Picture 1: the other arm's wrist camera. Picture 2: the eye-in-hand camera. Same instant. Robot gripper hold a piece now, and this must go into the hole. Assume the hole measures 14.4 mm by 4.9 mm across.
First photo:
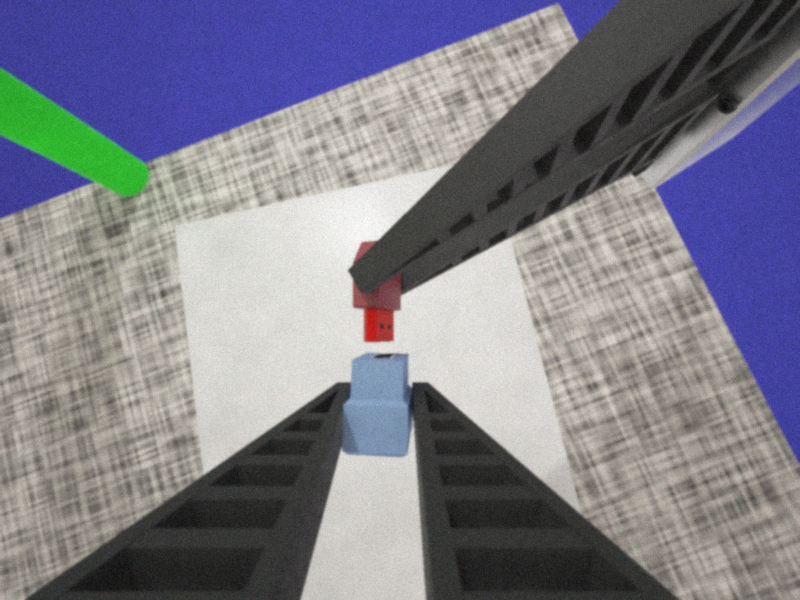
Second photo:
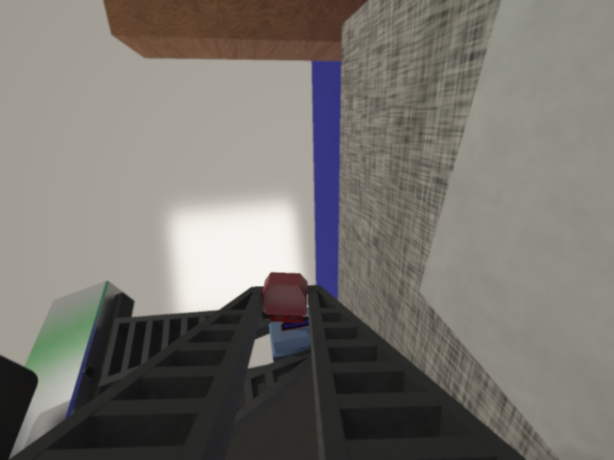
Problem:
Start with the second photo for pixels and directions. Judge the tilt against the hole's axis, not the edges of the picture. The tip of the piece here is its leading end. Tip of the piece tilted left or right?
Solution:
Left
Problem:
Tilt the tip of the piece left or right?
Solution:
Right
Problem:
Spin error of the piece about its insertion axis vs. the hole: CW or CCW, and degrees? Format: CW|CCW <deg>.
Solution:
CW 14
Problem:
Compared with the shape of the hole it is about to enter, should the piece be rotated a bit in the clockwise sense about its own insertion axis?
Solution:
No
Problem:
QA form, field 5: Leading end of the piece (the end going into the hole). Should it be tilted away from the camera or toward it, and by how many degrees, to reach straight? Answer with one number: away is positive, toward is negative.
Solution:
2°
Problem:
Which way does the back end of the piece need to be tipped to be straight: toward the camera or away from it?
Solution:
The back end needs to be tipped toward the camera.
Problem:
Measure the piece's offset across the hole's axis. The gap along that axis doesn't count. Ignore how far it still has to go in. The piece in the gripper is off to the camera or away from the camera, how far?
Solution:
Away from the camera, 0.7 mm.
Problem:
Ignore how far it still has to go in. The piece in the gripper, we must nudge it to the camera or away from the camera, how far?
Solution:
To the camera, 0.7 mm.
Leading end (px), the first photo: (378, 342)
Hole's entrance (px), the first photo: (383, 356)
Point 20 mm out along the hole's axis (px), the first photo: (384, 287)
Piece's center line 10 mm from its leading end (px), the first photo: (378, 306)
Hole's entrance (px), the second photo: (297, 323)
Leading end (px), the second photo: (287, 318)
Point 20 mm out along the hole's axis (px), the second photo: (295, 298)
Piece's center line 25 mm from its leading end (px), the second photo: (284, 282)
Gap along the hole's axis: 4.3 mm
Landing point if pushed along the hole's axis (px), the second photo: (287, 322)
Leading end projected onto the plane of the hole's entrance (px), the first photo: (377, 357)
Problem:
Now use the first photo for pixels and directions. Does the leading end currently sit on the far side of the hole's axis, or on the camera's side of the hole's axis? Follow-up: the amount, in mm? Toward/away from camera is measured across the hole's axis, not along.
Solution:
Camera's side, 3.9 mm
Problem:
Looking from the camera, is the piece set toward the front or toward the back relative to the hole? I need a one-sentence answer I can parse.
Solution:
It is set toward the front.
